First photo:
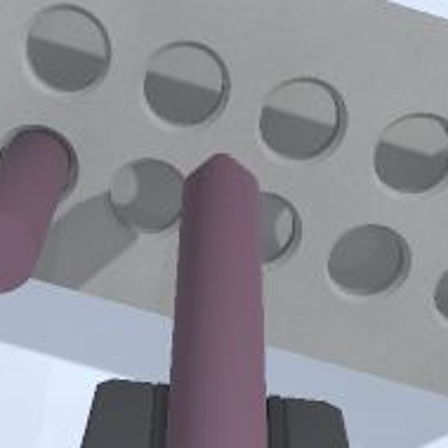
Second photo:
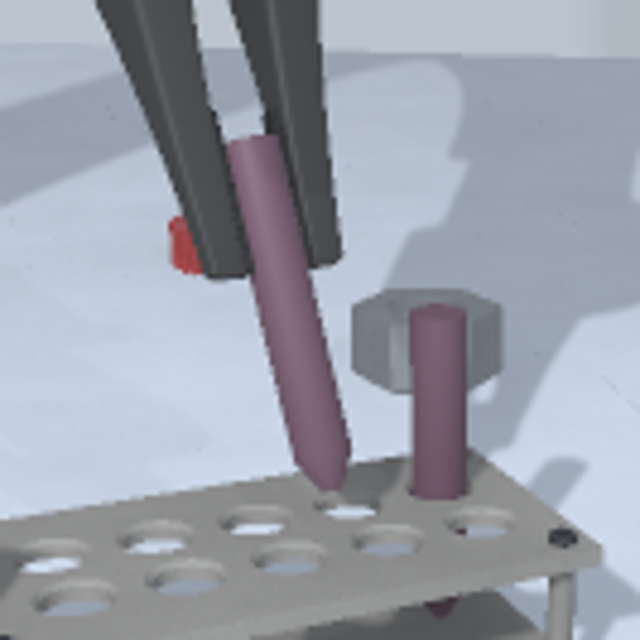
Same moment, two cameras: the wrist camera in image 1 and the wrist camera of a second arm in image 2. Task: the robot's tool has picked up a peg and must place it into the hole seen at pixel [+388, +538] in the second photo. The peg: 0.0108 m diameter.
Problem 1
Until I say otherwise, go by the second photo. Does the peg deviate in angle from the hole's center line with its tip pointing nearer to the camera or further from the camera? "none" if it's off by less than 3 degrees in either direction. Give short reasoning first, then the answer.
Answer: If it were straight, the peg would be seen about 68° from end-on
It's seen about 89° from end-on
Its rear end leans 89 - 68 = 21° further from the camera, so its tip points nearer to the camera
=> Nearer
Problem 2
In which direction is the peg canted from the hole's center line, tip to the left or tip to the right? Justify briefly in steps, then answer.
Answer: Tip at (331, 491)
50 mm back along its center line: (266, 218)
If it were straight, that would be at (321, 216)
The difference has a component of 59.0 px to the left
At about 5.86 px/mm, that's 59.0 / 5.86 = 10.1 mm
Its rear end leans asin(10.1 / 50) = 12° that way, so its tip points to the right
=> Right
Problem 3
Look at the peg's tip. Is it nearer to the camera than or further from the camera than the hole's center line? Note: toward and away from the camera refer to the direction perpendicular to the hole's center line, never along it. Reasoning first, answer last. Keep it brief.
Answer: Tip at (331, 491), hole at (388, 538)
Gap along the axis ≈ 8.0 mm
Pushed straight in, it lands at (333, 531)
Its miss has a component of 8.6 px further from the camera
Scale that way ≈ 2.22 px/mm
Offset = 8.6 / 2.22 = 3.9 mm
=> Further
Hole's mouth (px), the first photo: (183, 88)
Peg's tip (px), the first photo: (221, 162)
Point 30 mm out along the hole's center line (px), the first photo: (191, 137)
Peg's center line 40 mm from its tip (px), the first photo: (217, 392)
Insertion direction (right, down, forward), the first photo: [0.06, -0.39, 0.92]
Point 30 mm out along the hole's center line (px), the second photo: (385, 382)
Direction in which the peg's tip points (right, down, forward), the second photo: [0.22, 0.97, 0.10]
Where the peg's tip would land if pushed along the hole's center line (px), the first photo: (217, 148)
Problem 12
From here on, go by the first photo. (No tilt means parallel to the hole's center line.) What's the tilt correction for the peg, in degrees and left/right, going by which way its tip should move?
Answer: 3° left
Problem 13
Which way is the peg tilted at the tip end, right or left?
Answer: Right
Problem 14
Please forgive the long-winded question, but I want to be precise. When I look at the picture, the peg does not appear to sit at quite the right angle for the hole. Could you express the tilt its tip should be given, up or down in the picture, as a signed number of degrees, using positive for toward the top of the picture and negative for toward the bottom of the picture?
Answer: -24°
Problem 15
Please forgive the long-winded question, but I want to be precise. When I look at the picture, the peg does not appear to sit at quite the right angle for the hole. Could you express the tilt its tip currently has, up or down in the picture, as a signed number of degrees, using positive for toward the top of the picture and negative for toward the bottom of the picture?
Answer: +24°
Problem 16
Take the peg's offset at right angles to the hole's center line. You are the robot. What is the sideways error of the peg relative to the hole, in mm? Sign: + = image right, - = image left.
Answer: +5.6 mm
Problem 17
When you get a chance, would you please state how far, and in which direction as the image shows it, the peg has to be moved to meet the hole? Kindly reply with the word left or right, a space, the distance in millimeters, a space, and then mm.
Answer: left 5.6 mm
